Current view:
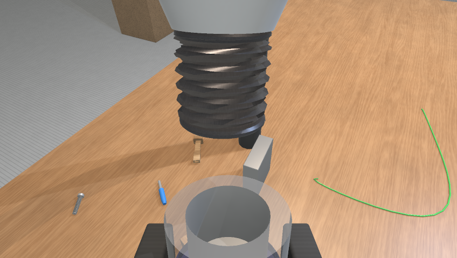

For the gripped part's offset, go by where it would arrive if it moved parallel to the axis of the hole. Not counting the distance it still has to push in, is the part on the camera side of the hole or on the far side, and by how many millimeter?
On the far side, 5.9 mm.
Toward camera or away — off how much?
5.9 mm away from the camera.
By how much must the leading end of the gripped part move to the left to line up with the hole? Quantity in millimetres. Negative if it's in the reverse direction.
-1.6
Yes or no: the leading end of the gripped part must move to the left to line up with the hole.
no
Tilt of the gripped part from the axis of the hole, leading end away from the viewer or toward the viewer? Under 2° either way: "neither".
neither
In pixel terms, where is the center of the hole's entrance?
x=227, y=211
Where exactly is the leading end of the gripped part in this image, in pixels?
x=222, y=120
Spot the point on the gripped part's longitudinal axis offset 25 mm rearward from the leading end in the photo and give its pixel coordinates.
x=222, y=32
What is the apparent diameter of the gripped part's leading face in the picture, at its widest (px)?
80 px
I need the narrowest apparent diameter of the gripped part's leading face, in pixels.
32 px
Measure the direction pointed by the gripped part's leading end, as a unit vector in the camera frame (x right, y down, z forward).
[-0.02, 0.90, 0.43]
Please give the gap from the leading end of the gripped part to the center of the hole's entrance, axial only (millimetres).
29.7 mm
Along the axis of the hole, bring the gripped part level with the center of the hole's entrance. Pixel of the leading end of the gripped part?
x=223, y=199
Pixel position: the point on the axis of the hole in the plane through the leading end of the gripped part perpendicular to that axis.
x=227, y=129
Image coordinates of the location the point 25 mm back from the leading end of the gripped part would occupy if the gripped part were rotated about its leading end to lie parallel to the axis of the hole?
x=221, y=32
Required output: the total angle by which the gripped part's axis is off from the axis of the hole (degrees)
1.0°
